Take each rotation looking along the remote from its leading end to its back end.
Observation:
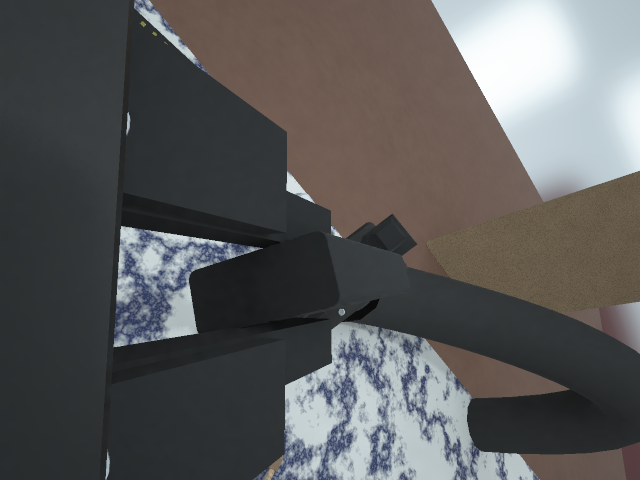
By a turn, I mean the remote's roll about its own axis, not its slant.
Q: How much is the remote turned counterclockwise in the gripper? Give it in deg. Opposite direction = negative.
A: -13
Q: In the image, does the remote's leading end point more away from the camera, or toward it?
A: Away
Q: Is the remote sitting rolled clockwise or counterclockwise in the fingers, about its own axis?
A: Clockwise
